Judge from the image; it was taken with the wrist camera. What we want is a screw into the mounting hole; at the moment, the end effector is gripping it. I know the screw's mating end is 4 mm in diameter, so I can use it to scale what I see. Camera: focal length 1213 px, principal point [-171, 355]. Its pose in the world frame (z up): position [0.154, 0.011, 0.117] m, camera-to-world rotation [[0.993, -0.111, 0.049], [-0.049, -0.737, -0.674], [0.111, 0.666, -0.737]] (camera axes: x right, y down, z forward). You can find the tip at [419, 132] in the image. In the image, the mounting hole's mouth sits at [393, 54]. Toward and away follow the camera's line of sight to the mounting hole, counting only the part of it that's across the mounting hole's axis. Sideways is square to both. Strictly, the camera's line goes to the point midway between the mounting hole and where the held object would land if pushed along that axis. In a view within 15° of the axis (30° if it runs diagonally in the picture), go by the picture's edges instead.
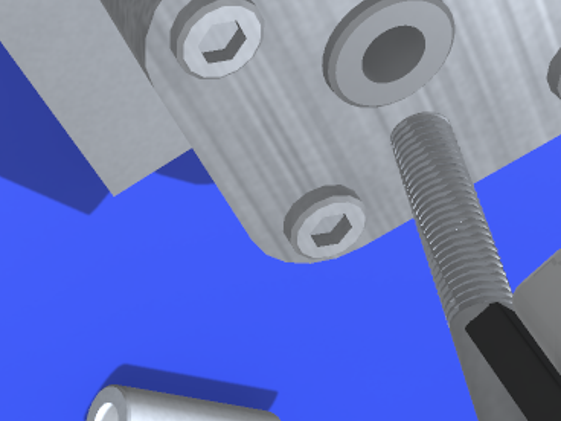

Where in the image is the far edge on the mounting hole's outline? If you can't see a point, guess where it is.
[409, 72]
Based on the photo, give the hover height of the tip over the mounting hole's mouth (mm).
6.9 mm
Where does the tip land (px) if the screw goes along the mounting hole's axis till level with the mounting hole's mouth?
[375, 82]
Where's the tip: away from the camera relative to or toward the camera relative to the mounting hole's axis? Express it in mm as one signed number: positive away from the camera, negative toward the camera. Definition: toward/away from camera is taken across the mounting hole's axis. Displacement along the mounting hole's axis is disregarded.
1.0
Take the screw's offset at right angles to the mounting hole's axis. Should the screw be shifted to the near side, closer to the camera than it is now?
Yes
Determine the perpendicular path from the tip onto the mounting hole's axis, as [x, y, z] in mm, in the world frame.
[0.8, 2.2, 0.0]
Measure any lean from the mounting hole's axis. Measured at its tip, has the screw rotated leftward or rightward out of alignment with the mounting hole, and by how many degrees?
Rightward, 14°
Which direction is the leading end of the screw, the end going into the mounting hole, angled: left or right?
right
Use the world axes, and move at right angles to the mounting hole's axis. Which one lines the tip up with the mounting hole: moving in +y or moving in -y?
+y
